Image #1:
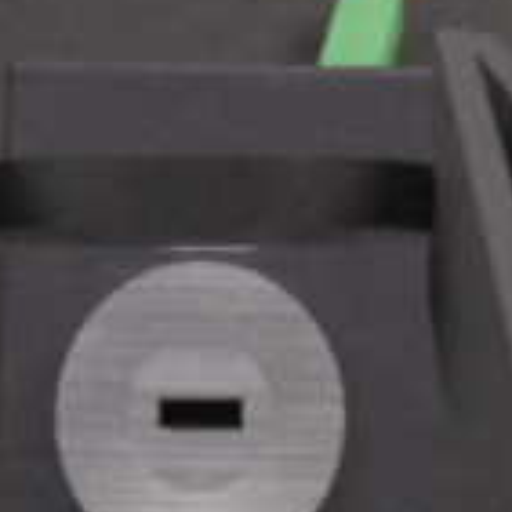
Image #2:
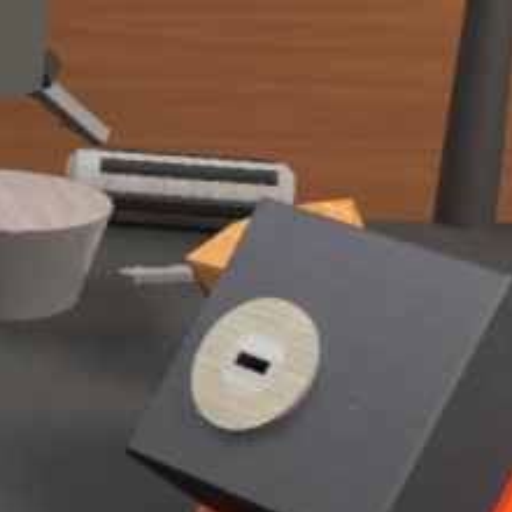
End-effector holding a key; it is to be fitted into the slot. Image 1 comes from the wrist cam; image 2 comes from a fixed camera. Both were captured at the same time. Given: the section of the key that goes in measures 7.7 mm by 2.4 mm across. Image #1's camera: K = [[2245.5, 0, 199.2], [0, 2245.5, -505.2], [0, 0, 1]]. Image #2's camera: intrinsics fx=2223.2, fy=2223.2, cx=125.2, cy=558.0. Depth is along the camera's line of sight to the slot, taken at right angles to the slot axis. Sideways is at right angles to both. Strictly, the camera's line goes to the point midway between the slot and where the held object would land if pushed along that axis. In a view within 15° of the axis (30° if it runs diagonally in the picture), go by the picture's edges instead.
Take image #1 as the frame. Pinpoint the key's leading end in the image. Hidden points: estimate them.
(199, 232)
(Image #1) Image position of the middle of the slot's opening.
(200, 413)
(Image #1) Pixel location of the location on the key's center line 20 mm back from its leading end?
(199, 218)
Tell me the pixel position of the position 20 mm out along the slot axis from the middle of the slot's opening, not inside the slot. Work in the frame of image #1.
(200, 420)
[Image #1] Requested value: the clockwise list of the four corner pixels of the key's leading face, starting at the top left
(183, 214), (216, 214), (216, 250), (183, 250)
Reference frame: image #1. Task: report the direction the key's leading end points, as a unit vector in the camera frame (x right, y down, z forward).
[0.00, 0.35, 0.94]
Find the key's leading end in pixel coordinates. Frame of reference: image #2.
(99, 140)
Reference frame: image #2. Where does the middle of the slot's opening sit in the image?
(252, 363)
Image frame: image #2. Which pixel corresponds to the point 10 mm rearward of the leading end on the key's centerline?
(66, 111)
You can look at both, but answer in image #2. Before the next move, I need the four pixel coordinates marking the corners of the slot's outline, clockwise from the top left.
(240, 350), (271, 362), (264, 375), (233, 363)
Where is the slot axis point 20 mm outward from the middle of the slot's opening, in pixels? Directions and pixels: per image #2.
(197, 319)
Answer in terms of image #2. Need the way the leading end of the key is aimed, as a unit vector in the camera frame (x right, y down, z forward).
[0.55, 0.34, 0.77]
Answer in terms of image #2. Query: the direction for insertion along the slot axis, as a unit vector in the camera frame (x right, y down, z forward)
[0.55, 0.34, 0.77]
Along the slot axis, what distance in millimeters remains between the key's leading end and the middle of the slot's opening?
63.4 mm
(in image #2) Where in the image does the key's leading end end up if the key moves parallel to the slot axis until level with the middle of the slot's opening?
(284, 300)
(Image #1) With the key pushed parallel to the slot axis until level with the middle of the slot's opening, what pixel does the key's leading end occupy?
(199, 261)
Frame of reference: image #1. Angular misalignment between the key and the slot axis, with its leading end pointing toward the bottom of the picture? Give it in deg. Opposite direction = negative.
0.0
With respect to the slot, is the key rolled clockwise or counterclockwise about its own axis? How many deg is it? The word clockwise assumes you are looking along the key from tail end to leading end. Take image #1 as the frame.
0.9° counterclockwise
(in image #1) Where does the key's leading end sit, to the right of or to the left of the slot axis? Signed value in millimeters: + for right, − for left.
0.0
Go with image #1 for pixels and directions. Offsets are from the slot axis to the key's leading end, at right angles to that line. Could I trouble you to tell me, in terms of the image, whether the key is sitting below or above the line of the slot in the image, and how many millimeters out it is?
Above, 13.6 mm
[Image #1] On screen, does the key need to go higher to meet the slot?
No
